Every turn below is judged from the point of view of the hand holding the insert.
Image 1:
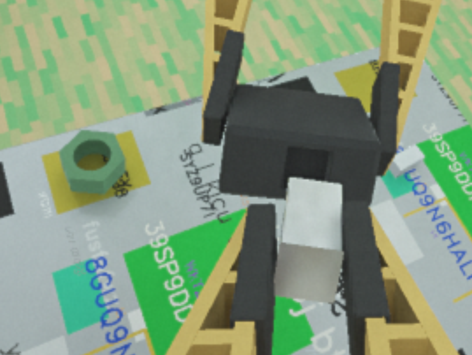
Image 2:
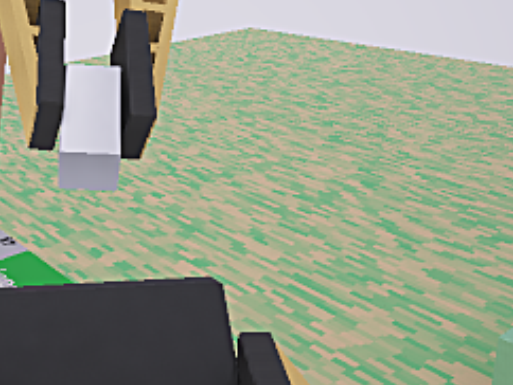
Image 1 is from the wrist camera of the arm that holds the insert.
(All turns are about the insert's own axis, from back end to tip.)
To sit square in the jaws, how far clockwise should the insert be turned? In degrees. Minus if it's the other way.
-9.0

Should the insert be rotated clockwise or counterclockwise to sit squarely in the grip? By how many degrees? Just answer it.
counterclockwise, 9.0 deg
